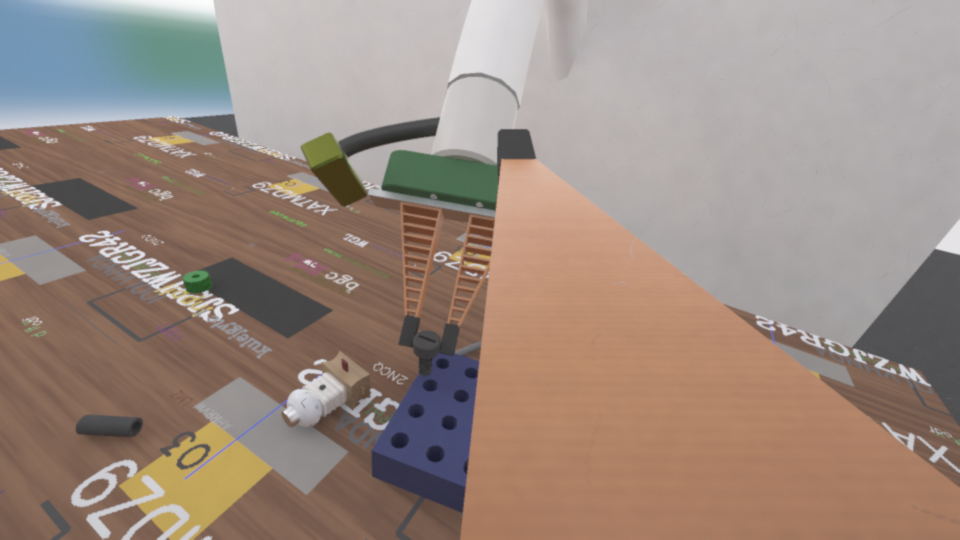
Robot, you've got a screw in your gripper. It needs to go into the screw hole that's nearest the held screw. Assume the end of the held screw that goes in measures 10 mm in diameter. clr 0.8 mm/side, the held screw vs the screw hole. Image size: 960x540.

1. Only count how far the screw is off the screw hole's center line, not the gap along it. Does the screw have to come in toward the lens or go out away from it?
in
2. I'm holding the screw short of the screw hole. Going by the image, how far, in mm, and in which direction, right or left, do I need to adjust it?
5 mm, right
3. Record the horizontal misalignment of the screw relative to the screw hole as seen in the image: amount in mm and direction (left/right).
5 mm left
